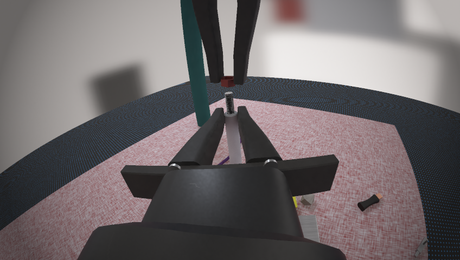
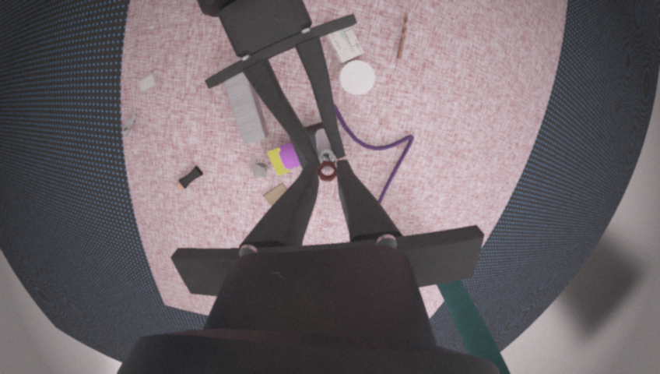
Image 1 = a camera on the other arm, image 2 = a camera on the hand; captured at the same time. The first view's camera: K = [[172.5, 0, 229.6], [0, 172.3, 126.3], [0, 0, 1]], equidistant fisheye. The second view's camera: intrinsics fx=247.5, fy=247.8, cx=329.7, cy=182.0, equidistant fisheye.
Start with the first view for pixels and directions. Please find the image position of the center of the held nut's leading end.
x=228, y=84

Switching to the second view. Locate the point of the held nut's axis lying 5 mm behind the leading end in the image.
x=327, y=172

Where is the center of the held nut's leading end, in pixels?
x=327, y=169

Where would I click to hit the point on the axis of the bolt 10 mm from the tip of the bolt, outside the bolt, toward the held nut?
x=329, y=173

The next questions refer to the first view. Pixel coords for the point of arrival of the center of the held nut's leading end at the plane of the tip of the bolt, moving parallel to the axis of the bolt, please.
x=229, y=93

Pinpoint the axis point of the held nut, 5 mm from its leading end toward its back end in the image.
x=228, y=78

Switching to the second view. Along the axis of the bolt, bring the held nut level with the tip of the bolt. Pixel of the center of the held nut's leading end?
x=326, y=165

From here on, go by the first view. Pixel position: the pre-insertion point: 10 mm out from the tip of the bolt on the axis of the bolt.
x=227, y=79

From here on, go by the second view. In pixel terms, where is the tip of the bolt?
x=328, y=166

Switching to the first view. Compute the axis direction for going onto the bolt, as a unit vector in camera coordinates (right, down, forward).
[0.10, 0.88, 0.47]

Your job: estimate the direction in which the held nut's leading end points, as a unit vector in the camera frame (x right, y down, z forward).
[0.02, 0.84, 0.54]

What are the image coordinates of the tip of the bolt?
x=228, y=92
